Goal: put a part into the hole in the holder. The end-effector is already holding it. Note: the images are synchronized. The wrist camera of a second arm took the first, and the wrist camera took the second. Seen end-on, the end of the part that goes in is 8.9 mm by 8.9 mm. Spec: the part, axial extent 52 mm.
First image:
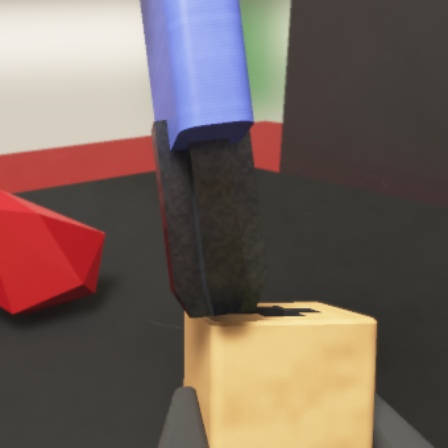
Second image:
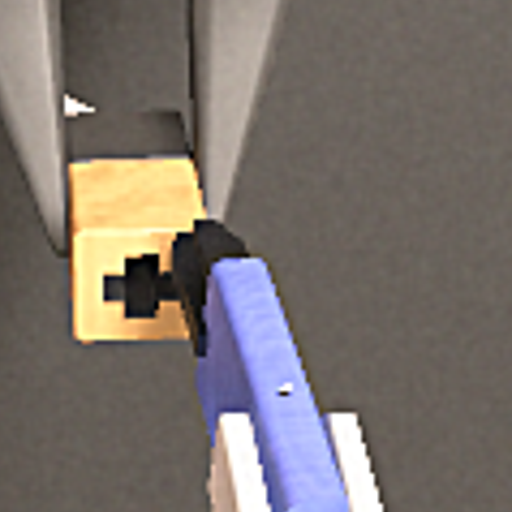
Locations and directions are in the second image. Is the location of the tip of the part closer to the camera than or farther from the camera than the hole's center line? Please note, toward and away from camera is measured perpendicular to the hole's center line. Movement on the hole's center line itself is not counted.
Closer
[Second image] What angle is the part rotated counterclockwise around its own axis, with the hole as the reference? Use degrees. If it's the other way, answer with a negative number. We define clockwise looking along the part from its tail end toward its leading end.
-3
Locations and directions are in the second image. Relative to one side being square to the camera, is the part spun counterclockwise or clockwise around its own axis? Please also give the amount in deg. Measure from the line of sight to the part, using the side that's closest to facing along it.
20° clockwise
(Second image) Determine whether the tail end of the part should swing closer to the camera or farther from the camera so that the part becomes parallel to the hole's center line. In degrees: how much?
8° closer
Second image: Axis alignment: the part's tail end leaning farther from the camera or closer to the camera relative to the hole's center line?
Farther
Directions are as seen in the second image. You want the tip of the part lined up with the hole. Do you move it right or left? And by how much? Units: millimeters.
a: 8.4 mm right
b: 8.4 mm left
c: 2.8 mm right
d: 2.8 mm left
b
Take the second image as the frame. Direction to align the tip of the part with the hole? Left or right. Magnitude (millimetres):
8.4 mm left
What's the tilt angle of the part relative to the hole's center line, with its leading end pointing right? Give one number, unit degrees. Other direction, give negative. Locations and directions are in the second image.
-5
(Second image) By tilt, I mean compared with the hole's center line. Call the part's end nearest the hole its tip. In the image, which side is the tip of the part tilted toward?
Left
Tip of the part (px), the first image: (221, 314)
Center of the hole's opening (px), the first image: (272, 311)
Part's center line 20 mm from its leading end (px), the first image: (196, 110)
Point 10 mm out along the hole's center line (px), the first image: (273, 217)
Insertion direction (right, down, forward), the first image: [0.01, 0.99, 0.12]
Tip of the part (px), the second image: (200, 238)
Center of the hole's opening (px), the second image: (141, 287)
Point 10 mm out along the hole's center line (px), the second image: (148, 334)
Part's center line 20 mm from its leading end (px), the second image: (237, 350)
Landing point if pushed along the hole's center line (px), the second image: (200, 235)
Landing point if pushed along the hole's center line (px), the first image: (221, 321)
